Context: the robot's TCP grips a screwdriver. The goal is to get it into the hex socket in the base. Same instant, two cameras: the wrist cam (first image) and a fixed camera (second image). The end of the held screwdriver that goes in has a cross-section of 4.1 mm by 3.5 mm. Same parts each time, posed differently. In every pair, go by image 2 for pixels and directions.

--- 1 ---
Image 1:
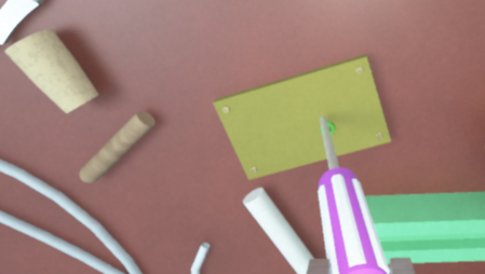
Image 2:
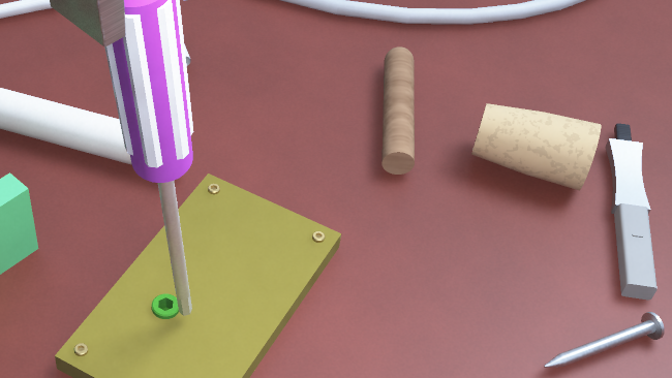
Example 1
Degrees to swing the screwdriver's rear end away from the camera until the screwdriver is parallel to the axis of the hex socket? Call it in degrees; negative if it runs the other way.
7
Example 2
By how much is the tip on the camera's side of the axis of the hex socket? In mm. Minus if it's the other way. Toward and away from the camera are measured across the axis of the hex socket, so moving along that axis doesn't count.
3.8
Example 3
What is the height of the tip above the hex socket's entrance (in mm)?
1.9 mm

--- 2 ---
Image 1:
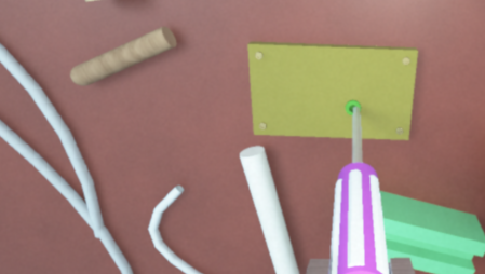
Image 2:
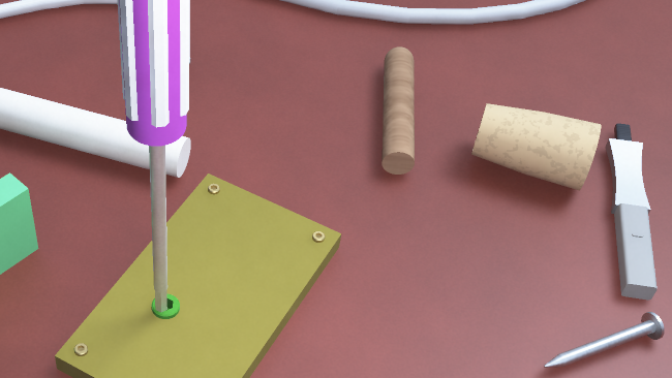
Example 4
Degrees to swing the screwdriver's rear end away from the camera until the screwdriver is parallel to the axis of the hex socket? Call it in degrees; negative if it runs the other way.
0
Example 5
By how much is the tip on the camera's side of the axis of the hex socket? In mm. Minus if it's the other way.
1.3
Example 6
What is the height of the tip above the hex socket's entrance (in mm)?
0.2 mm

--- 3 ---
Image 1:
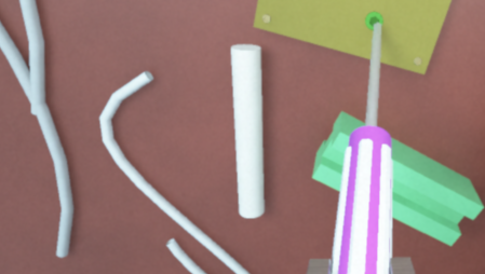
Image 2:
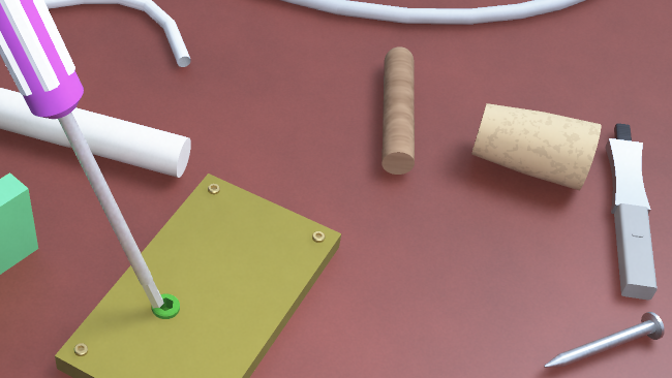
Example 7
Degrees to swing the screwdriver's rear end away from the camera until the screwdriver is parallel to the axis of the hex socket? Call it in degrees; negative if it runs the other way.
-11
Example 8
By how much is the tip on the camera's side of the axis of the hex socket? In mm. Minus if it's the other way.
0.9
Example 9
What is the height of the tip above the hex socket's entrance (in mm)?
1.4 mm

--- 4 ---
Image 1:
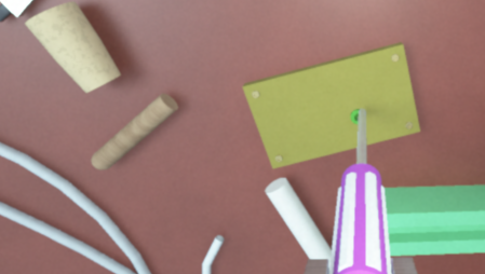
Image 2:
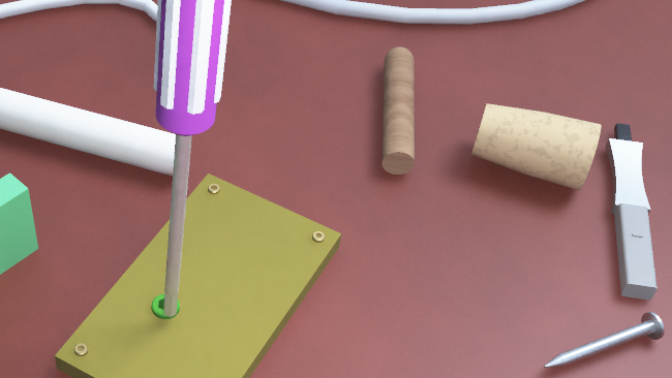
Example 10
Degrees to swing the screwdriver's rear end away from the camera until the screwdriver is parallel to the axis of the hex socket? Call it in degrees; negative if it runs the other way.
-4
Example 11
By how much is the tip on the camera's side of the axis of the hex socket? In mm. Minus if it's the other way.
4.2
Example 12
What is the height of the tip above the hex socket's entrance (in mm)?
1.6 mm

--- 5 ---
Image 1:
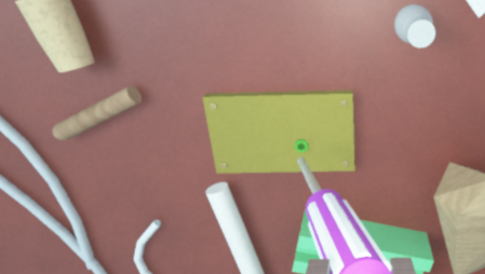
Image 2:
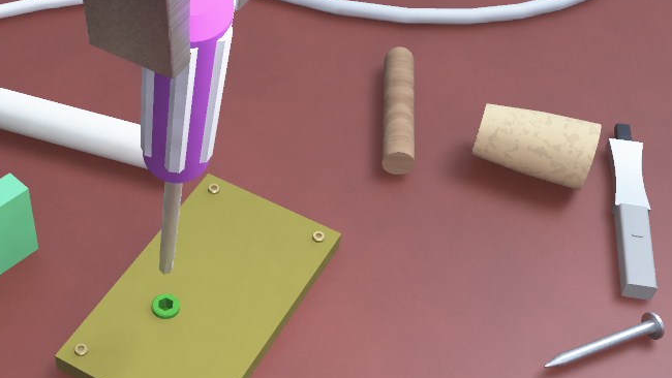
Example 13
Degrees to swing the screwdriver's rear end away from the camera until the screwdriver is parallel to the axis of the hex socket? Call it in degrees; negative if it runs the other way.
19
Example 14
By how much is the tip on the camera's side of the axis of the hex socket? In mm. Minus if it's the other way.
3.3
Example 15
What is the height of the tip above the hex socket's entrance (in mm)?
21.6 mm
